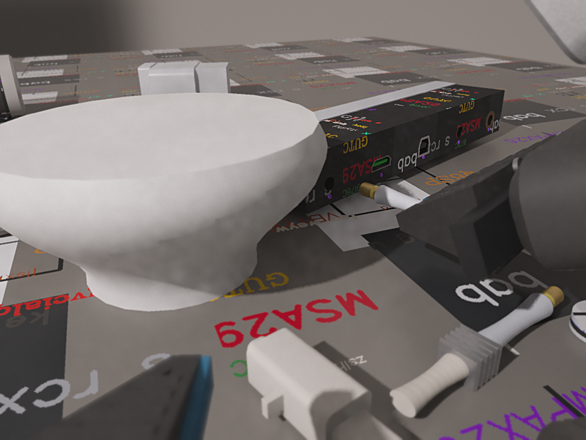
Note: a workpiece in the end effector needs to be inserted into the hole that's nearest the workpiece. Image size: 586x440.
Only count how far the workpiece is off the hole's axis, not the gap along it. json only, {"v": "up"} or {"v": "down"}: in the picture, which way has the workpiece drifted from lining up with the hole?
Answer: {"v": "up"}
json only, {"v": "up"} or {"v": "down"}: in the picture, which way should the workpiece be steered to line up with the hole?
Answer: {"v": "down"}
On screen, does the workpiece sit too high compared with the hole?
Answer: Yes
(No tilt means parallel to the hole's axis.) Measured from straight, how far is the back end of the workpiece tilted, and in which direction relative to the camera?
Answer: 3.3°, toward the camera
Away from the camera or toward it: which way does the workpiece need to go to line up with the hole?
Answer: away
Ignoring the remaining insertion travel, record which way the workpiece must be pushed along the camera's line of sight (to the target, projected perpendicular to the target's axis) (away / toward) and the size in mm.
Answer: Away, 2 mm
